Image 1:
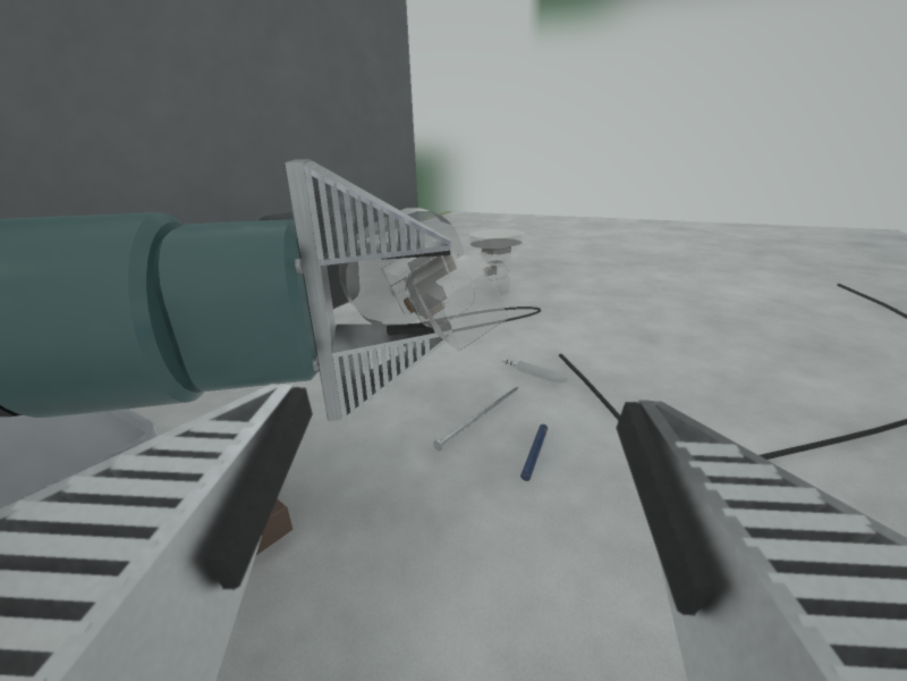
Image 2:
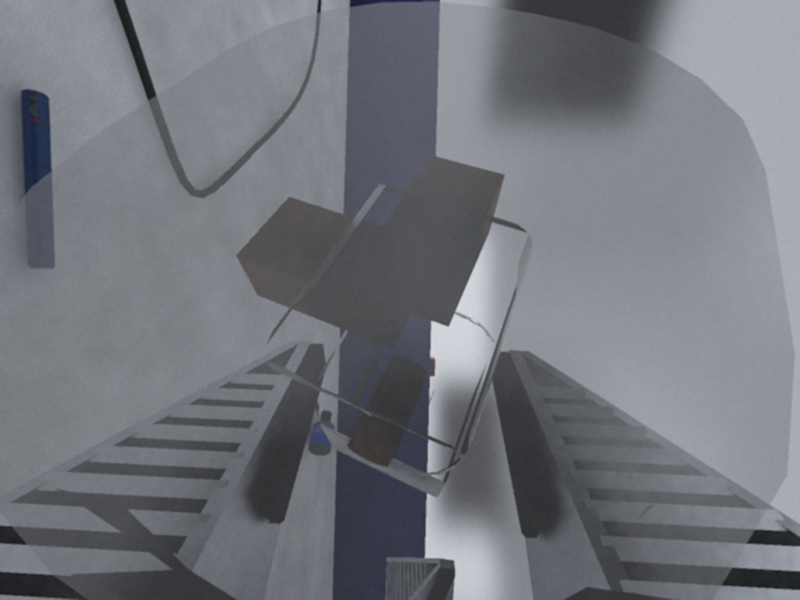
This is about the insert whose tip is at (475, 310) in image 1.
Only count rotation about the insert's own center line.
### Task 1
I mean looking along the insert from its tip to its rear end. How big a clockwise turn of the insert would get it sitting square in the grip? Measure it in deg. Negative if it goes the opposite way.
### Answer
21
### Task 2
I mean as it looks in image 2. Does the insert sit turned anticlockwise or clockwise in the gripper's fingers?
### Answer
clockwise
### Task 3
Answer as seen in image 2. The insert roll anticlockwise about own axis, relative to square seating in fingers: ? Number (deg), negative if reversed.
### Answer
-21
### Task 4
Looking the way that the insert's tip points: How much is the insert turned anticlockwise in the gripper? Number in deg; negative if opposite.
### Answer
-21
